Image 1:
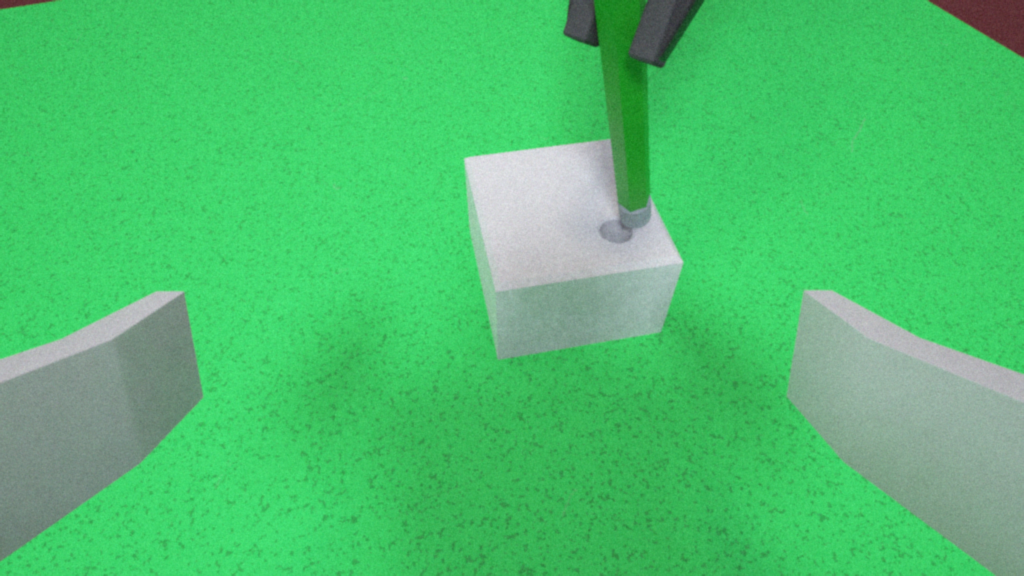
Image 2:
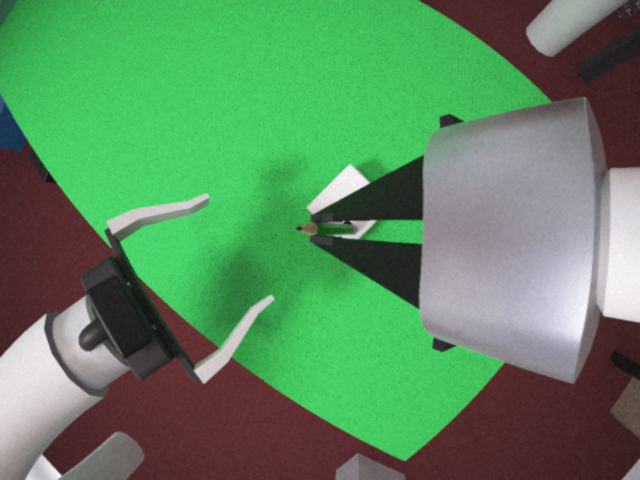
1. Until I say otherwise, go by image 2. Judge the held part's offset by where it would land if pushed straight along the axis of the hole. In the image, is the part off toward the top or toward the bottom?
Bottom

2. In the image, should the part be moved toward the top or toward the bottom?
Top

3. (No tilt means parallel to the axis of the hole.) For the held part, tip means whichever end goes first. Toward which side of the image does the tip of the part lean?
Right

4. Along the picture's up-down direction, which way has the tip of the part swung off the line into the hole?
Downward

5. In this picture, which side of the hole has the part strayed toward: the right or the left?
It has strayed toward the right.

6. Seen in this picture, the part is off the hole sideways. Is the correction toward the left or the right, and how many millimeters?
Toward the left, 4.9 mm
